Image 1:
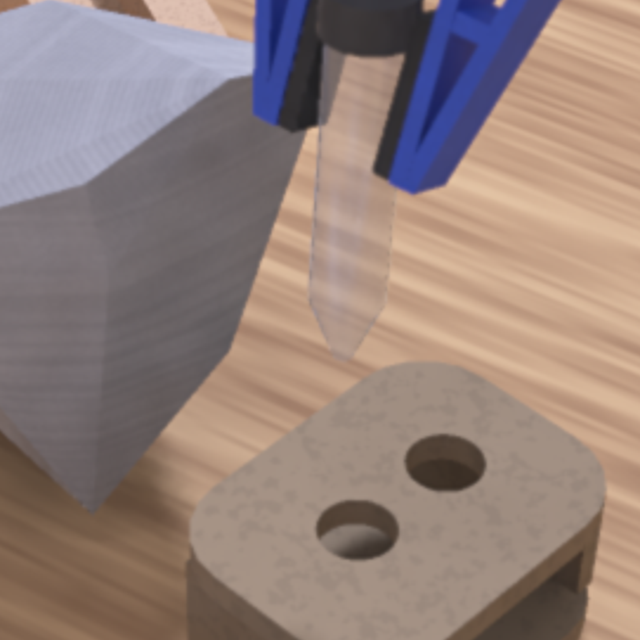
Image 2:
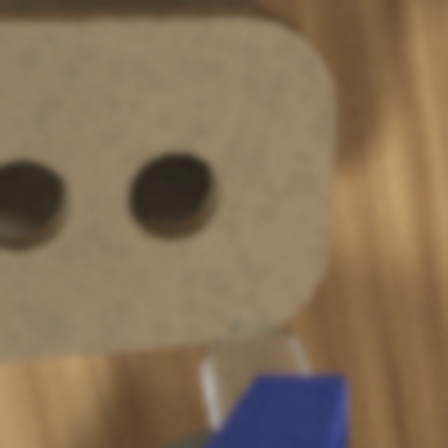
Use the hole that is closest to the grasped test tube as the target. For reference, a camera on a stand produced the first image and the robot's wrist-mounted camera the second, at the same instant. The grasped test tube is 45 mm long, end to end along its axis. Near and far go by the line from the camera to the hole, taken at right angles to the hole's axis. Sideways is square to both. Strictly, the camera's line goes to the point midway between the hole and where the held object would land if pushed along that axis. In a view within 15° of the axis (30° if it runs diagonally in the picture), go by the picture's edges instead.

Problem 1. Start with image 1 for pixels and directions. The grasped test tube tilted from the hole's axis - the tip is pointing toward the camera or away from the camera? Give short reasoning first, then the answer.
If it were straight, the grasped test tube would be seen about 47° from end-on
It's seen about 54° from end-on
Its back end leans 54 - 47 = 7° away from the camera, so its tip points toward the camera
Answer: Toward
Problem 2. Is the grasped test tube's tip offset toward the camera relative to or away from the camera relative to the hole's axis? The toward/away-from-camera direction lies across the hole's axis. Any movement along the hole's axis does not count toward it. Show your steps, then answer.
Image 1: tip at (342, 355), hole at (357, 529)
Image 2: tip at (241, 327), hole at (175, 196)
Let g be the gap along the axis, d the offset away from image 1's camera, and s the offset to the right in image 1
s ≈ -2.7 mm
In image 1 it looks 19.4 mm out along the axis: 0.69 g + 0.73 d = 19.4
In image 2 it looks -1.2 mm across the axis (right is positive): -0.98 d - 0.19 s = -1.2
Solving: g = 26.3 mm, d = 1.7 mm
Answer: Away
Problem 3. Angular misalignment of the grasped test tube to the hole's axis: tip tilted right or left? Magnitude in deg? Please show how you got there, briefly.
Tip at (342, 355)
30 mm back along its center line: (361, 120)
If it were straight, that would be at (351, 138)
The difference has a component of 9.3 px right
At about 9.66 px/mm, that's 9.3 / 9.66 = 1.0 mm
Its back end leans asin(1.0 / 30) = 2° that way, so its tip points left
Answer: Left, 2°
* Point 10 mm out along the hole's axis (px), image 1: (360, 471)
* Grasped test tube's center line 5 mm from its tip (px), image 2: (249, 354)
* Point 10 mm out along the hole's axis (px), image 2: (196, 230)
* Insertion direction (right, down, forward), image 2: [-0.35, -0.32, 0.88]
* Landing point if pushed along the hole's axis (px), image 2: (179, 224)
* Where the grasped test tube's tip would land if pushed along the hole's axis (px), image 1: (335, 518)
